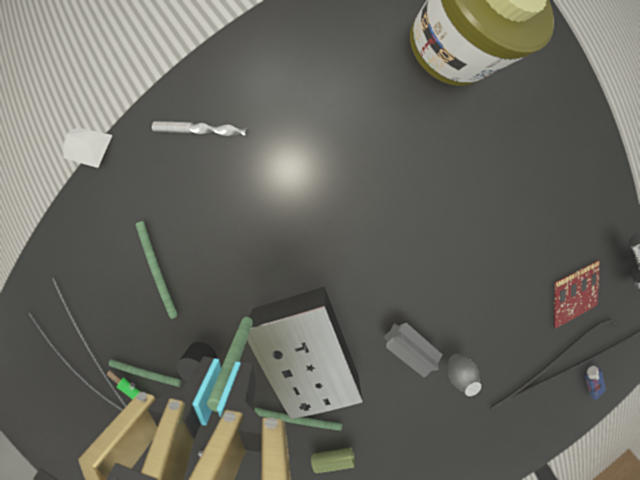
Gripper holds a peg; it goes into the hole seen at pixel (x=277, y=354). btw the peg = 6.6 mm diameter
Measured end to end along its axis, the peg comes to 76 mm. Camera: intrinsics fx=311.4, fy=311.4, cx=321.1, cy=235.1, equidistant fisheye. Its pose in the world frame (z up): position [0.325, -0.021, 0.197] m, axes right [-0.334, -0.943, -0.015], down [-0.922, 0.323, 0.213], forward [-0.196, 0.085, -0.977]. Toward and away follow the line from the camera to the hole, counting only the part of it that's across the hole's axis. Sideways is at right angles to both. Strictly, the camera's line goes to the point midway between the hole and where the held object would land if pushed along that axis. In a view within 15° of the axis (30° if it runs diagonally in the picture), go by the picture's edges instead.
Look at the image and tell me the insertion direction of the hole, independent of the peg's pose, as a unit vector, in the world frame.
[0.00, 0.00, -1.00]

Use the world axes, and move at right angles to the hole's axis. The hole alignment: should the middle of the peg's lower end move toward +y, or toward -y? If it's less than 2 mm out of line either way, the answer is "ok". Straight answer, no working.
-y

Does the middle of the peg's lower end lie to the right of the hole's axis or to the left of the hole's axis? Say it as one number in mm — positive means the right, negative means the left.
-24

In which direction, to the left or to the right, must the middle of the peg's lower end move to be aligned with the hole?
right

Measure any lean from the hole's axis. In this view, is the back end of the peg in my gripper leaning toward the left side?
No

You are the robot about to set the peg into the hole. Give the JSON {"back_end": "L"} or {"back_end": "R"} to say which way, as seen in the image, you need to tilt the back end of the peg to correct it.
{"back_end": "L"}

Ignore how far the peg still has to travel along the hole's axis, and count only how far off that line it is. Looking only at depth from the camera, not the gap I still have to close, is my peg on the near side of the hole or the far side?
It's on the near side.

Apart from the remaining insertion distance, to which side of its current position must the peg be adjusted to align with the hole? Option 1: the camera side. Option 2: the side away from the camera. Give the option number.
2

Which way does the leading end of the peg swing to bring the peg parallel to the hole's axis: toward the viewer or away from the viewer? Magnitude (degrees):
toward, 1.8°

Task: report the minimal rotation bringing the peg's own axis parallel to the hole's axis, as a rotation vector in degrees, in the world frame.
[-3, 0, 0]
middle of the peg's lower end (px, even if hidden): (247, 321)
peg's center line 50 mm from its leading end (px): (228, 369)
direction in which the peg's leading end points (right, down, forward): [-0.04, -0.20, 0.98]
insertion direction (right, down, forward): [0.01, -0.21, 0.98]
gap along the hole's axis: 2 mm
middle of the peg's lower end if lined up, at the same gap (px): (277, 356)
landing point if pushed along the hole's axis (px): (248, 319)
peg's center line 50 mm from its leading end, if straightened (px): (223, 370)
